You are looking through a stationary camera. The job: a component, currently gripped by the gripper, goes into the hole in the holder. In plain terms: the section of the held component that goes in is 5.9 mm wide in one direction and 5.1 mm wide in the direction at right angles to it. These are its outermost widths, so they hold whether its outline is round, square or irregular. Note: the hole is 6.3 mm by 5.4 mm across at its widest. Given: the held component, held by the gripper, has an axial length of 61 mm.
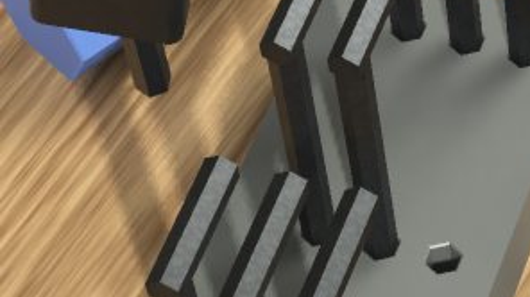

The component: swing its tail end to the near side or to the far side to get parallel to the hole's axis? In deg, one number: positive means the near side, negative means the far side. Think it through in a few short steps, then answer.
Lower end at x=153, y=83
10 mm back along its center line: x=144, y=50
If it were straight, that would be at x=143, y=43
The difference has a component of 7.0 px to the near side
At about 5.0 px/mm, that's 7.0 / 5.0 = 1.4 mm
Its tail end leans asin(1.4 / 10) = 8° that way, so its lower end points to the far side
Final answer: -8
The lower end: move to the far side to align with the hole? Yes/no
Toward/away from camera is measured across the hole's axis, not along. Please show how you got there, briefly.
Lower end at x=153, y=83, hole at x=443, y=258
Gap along the axis ≈ 41.0 mm
Pushed straight in, it lands at x=191, y=232
Its miss has a component of 73.1 px to the far side
Scale that way ≈ 4.84 px/mm
Offset = 73.1 / 4.84 = 15.1 mm
Final answer: No
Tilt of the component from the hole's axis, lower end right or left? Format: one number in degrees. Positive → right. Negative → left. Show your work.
Lower end at x=153, y=83
10 mm back along its center line: x=144, y=50
If it were straight, that would be at x=143, y=43
The difference has a component of 0.2 px right
At about 6.69 px/mm, that's 0.2 / 6.69 = 0.0 mm
Its tail end leans asin(0.0 / 10) = 0° that way
Final answer: 0
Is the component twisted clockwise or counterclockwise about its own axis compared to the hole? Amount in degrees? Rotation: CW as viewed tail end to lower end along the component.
Counterclockwise, 11°
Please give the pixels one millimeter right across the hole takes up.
6.0
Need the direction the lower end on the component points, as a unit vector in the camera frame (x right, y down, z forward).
[-0.08, 0.48, 0.87]
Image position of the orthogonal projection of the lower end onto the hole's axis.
x=423, y=110
